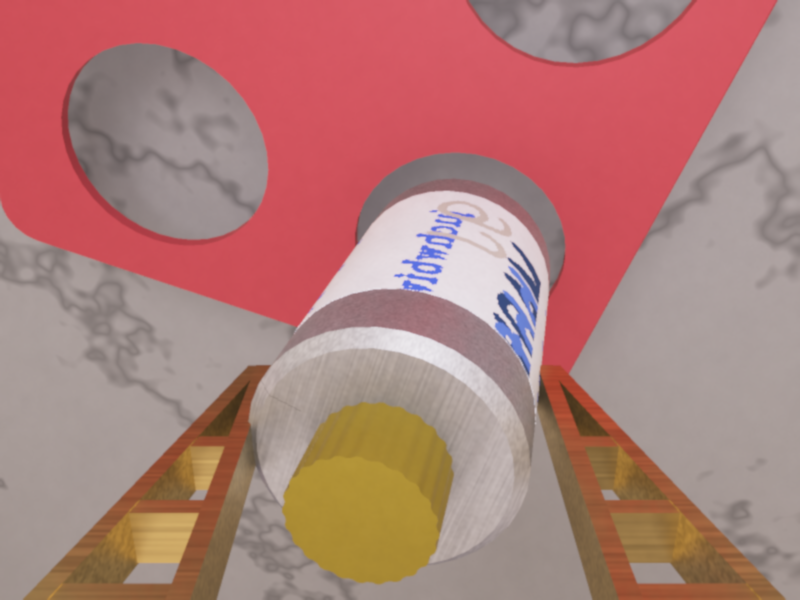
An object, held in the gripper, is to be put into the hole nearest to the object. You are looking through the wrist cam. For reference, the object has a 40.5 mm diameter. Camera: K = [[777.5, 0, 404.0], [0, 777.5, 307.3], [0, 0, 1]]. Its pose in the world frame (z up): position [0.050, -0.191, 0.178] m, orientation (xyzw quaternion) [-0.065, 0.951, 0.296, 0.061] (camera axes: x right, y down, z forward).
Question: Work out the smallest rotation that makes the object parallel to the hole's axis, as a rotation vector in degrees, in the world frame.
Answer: [-8, -4, 0]
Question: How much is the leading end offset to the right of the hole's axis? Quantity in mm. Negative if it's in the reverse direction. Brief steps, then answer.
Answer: Leading end at [456, 266], hole at [458, 251]
Gap along the axis ≈ 8.7 mm
Pushed straight in, it lands at [460, 246]
Its miss has a component of 1.2 px to the right
Scale that way ≈ 4.38 px/mm
Offset = 1.2 / 4.38 = 0.3 mm
Answer: 0.3
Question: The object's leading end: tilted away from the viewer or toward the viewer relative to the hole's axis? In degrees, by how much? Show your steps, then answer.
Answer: If it were straight, the object would be seen about 31° from end-on
It's seen about 24° from end-on
Its back end leans 31 - 24 = 7° toward the viewer, so its leading end points away from the viewer
Answer: away, 7°
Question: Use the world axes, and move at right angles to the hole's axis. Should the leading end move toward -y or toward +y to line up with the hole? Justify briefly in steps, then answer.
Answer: Move to the right ≈ -0.3 mm, along [-1.00, 0.04, 0.00]
Move away from the viewer ≈ 1.4 mm, along [0.04, 1.00, 0.00]
y: -0.3 × 0.04 + 1.4 × 1.0 = 1.4 mm
Answer: +y
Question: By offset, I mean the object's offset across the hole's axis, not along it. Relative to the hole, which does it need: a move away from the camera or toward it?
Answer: away
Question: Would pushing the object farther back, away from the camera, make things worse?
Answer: No
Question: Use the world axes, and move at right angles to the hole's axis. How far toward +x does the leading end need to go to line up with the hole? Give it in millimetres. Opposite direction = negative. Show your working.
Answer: Move to the right ≈ -0.3 mm, along [-1.00, 0.04, 0.00]
Move away from the viewer ≈ 1.4 mm, along [0.04, 1.00, 0.00]
x: -0.3 × -1.0 + 1.4 × 0.04 = 0.4 mm
Answer: 0.4
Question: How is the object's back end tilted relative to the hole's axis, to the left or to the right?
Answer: left
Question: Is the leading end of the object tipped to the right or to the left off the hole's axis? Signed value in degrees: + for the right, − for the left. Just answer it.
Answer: 4
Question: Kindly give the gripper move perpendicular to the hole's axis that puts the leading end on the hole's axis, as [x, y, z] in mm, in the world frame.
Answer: [0.3, 1.4, 0.0]
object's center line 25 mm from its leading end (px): [437, 316]
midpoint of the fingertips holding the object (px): [404, 383]
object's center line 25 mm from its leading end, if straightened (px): [443, 332]
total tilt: 9°
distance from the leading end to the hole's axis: 1.5 mm
